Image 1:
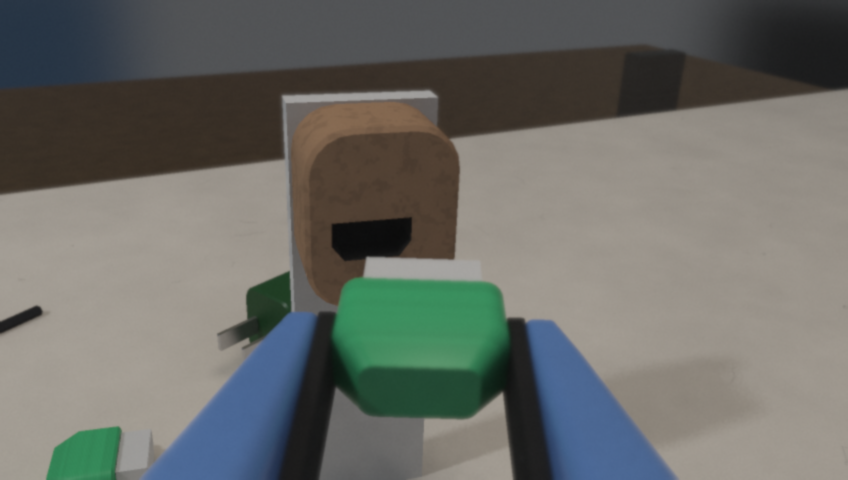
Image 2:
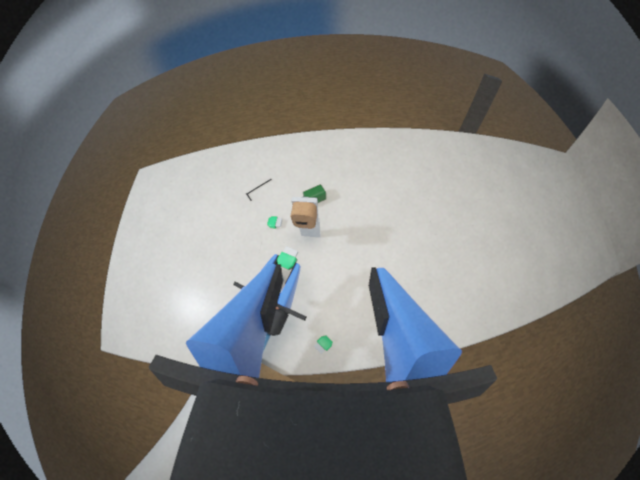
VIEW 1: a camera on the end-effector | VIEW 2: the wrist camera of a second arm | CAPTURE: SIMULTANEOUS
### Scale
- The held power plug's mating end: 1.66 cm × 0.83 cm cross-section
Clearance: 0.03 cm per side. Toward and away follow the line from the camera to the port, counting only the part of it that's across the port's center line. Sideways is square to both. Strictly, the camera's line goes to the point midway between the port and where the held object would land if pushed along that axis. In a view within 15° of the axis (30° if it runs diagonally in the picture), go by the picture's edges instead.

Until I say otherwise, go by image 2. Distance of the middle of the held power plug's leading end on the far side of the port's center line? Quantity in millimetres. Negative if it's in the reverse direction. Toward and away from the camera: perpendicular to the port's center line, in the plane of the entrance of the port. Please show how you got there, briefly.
Image 2: tip at [292, 249], port at [301, 223]
Image 1: tip at [422, 282], port at [372, 239]
Let g be the gap along the axis, d the offset away from image 2's camera, and s the offset to the right in image 2
s ≈ -5.5 mm
In image 2 it looks 34.3 mm out along the axis: 0.89 g + 0.46 d = 34.3
In image 1 it looks 3.5 mm across the axis (right is positive): -0.63 d + 0.78 s = 3.5
Solving: g = 44.9 mm, d = -12.4 mm
Answer: -12.4
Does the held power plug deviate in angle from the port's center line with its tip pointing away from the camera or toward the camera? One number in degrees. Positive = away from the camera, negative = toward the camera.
-8
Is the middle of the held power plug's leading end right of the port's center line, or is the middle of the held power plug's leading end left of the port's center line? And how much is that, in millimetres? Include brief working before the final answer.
Tip at [292, 249], port at [301, 223]
Gap along the axis ≈ 45.0 mm
Pushed straight in, it lands at [298, 218]
Its miss has a component of 4.1 px left
Scale that way ≈ 0.74 px/mm
Offset = 4.1 / 0.74 = 5.5 mm
Answer: 5.5 mm left
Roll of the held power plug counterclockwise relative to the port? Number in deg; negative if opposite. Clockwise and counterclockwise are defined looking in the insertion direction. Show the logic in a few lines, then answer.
Across its tip, its midline runs from [286, 247] to [298, 251]
Matched to the port, that would run from [286, 247] to [298, 252]
So it's rolled about 1° counterclockwise
Answer: 1
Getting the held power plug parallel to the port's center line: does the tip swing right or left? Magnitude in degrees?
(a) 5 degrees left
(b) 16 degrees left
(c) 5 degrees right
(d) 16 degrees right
b
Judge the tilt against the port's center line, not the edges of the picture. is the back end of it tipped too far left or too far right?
left
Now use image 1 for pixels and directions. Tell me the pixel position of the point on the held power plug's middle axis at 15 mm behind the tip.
[420, 341]
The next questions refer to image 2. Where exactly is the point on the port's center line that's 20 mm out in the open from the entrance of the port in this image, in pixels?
[299, 236]
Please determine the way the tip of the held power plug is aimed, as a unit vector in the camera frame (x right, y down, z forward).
[0.40, -0.87, 0.29]
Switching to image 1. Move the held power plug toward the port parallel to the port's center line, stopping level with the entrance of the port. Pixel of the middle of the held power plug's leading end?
[359, 180]
